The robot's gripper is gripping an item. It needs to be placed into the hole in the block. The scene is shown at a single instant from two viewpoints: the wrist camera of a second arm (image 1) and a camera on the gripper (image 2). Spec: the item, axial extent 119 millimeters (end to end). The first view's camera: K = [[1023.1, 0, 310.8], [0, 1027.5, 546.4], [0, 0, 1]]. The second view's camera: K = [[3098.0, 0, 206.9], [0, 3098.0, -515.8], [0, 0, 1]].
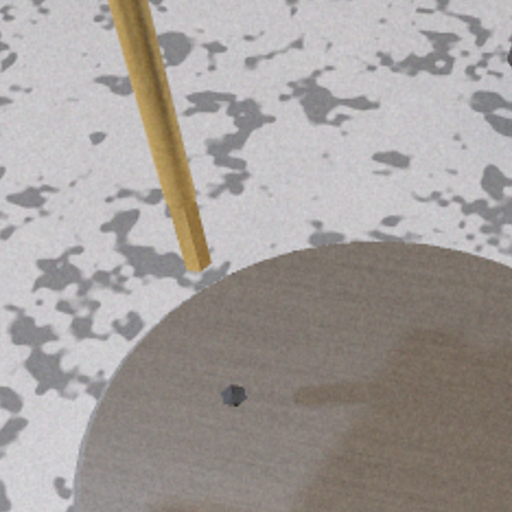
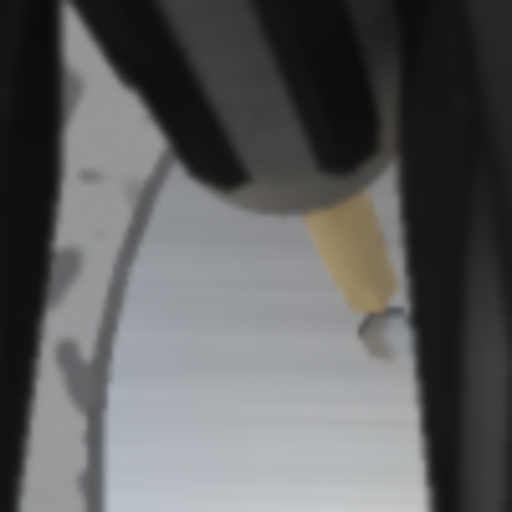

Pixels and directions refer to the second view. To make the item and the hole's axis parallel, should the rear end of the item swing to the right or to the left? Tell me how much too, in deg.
3.1° right
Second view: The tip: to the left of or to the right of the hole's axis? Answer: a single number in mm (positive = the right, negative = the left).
-1
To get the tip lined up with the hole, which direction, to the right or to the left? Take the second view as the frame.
right
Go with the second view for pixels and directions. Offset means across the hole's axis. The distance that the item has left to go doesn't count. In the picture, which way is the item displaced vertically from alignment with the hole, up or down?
Down
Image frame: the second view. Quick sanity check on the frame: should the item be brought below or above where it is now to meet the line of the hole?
Above
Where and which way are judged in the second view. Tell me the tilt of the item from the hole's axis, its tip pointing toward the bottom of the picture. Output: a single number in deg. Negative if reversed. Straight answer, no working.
0.0
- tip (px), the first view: (197, 262)
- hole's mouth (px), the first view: (234, 395)
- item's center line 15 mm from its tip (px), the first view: (170, 160)
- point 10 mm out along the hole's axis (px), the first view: (225, 350)
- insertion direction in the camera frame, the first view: [0.04, 0.47, 0.88]
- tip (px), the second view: (368, 286)
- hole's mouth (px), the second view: (387, 332)
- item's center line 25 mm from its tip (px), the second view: (337, 210)
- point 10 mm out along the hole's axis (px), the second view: (386, 310)
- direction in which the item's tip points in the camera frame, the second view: [0.11, 0.39, 0.91]
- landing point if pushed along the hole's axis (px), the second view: (371, 349)
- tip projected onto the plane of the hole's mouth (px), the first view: (225, 400)
